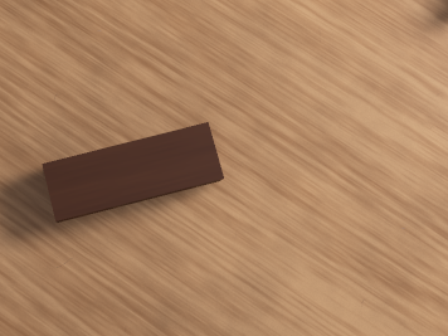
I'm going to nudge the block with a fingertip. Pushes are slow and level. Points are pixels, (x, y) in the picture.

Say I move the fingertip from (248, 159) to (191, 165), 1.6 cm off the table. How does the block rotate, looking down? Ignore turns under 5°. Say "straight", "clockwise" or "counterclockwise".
straight
